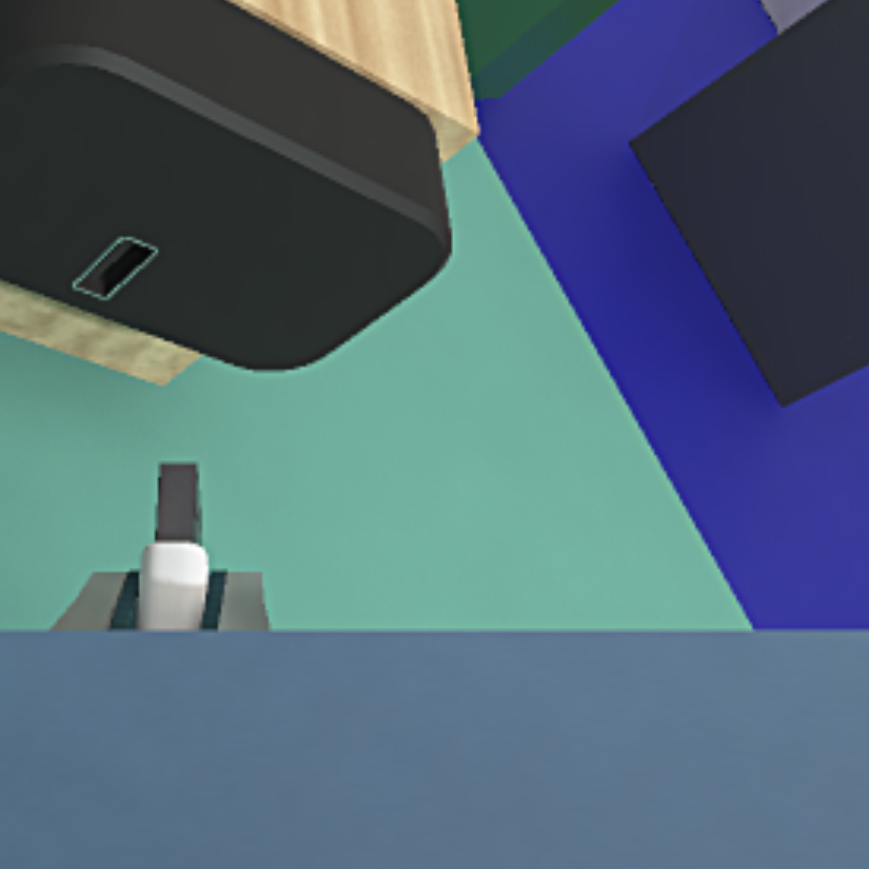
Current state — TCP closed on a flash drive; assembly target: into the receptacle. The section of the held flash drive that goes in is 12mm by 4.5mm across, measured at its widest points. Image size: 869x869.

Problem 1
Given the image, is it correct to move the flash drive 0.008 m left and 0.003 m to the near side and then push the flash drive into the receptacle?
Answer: Not yet. Tilt the flash drive's back end 4° right and 5° to the far side, pivoting on its tip. Twist it 38° clockwise, as seen from its back end. Then make that move, and slide it straight in.
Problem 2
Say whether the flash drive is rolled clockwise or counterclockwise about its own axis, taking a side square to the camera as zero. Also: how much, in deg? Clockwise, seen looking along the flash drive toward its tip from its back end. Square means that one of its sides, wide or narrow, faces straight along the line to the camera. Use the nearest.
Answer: 5° counterclockwise
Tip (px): (181, 488)
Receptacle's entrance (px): (114, 268)
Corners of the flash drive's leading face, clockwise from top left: (159, 461), (197, 461), (202, 513), (166, 513)
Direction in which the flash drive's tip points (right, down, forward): [0.00, -0.83, 0.56]
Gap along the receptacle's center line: 0.031 m
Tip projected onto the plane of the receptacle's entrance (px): (174, 283)
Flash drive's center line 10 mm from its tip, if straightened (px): (184, 562)
